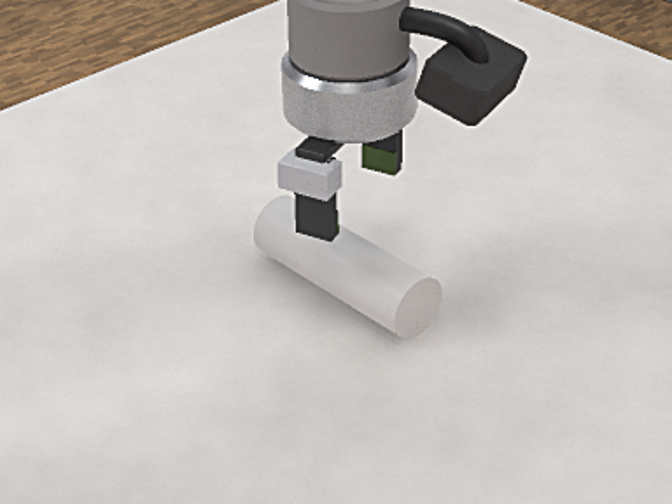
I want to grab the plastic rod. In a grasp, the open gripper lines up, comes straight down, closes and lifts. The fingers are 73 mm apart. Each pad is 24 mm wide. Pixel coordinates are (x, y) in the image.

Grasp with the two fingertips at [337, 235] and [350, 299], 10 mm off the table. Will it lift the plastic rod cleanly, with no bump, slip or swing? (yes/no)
no
